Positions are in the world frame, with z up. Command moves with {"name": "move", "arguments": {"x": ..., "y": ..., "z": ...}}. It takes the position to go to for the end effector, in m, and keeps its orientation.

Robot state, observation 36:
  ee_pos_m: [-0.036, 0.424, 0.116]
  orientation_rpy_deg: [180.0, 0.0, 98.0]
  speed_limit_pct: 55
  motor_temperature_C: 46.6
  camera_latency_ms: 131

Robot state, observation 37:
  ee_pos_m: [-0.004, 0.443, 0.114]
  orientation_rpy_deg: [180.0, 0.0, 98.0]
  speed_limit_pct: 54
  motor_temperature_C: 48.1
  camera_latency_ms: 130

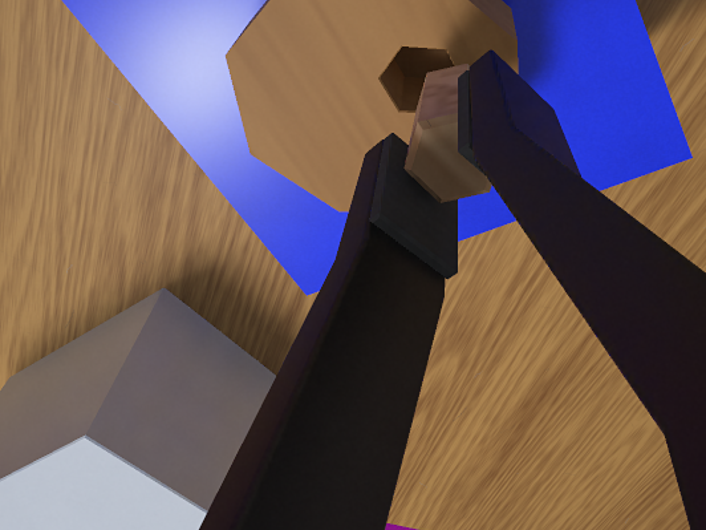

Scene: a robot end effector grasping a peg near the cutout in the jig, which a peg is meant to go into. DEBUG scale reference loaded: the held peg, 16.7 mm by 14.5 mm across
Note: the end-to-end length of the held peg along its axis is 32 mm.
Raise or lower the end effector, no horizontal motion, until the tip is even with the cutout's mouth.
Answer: {"name": "move", "arguments": {"x": -0.004, "y": 0.443, "z": 0.106}}
